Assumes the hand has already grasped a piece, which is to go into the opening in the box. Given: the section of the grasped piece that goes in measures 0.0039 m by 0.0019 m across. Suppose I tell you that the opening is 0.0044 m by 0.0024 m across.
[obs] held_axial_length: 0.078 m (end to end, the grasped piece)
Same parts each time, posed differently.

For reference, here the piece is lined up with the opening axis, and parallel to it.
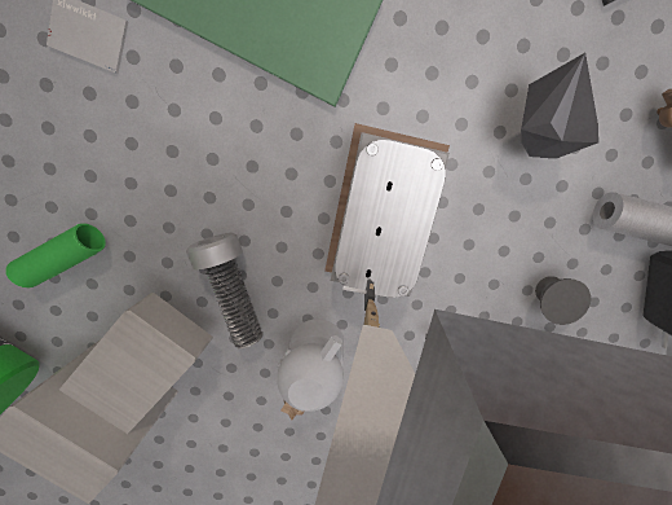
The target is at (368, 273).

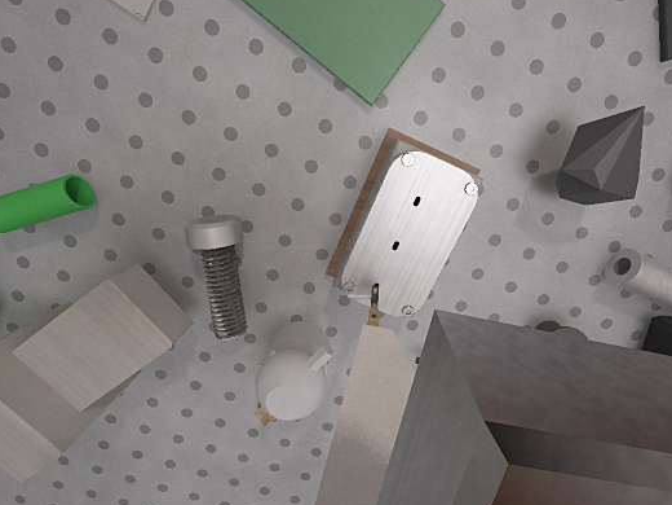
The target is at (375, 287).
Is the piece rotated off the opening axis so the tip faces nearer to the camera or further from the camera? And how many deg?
2.7 degrees further

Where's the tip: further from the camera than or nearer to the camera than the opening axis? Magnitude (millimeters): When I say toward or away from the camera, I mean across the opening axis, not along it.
0 mm

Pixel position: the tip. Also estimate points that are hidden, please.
(375, 287)

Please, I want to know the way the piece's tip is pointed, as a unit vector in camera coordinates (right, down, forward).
[0.04, -0.21, 0.98]

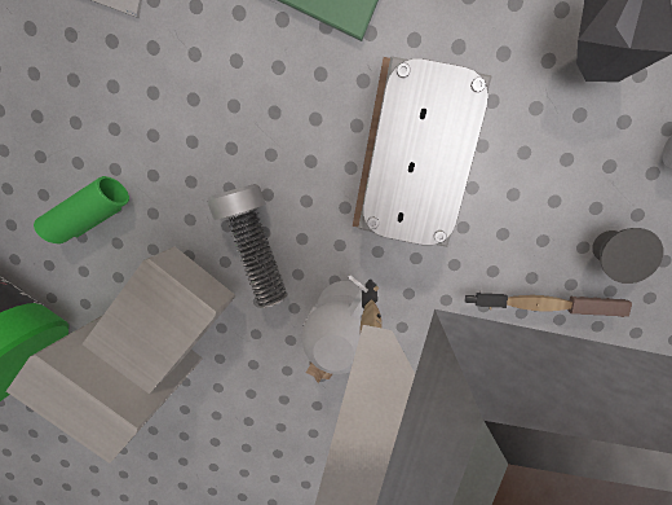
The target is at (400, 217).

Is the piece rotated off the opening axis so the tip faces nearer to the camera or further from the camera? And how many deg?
0.6 degrees nearer

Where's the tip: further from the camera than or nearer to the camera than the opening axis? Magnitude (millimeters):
29 mm further

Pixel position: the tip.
(368, 282)

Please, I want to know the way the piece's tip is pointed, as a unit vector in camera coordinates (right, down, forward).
[-0.02, -0.25, 0.97]

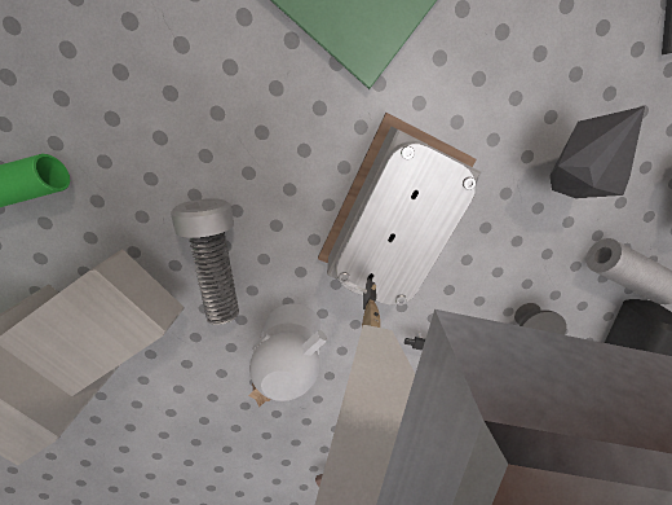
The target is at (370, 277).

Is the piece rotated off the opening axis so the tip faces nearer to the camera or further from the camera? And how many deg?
6.9 degrees further

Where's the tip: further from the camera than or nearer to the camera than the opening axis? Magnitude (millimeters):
1 mm further

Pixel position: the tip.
(368, 282)

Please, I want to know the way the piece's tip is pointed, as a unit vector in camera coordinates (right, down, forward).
[-0.02, -0.25, 0.97]

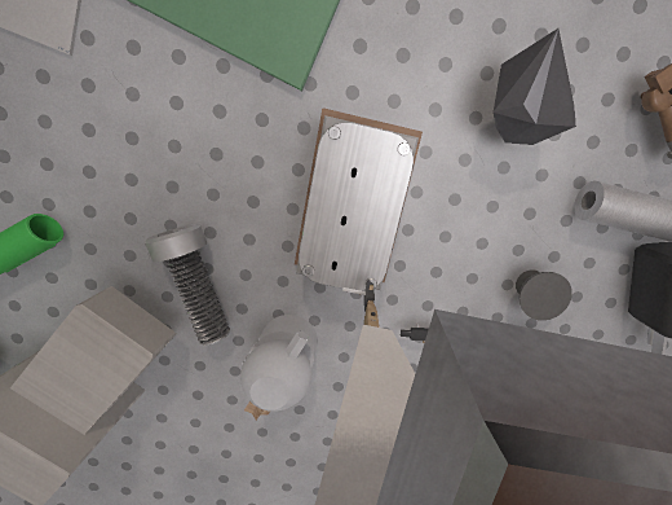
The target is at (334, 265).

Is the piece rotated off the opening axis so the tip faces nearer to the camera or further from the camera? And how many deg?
0.5 degrees further

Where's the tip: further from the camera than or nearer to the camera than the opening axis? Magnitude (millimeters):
6 mm further

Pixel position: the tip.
(368, 283)

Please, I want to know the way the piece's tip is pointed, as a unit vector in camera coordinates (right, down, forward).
[-0.02, -0.24, 0.97]

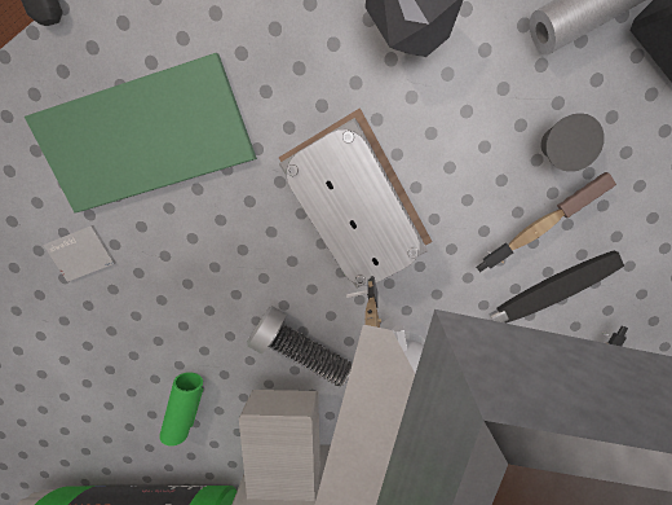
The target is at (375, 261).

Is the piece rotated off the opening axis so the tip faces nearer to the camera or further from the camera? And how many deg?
0.0 degrees

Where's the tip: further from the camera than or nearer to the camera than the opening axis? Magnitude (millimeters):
3 mm further

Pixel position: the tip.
(372, 279)

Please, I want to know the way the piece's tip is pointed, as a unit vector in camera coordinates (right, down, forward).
[0.02, -0.27, 0.96]

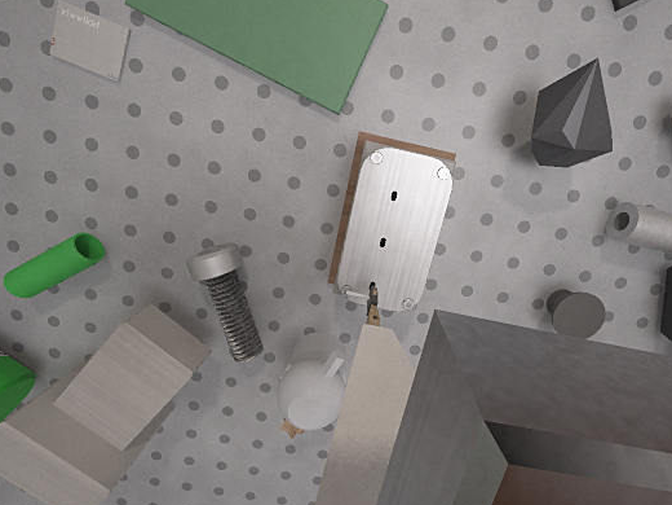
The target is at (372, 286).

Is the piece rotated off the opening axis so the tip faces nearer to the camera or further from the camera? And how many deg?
1.5 degrees further

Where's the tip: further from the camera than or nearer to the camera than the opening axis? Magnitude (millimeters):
0 mm

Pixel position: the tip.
(372, 289)

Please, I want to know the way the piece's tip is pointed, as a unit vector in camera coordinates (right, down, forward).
[0.02, -0.20, 0.98]
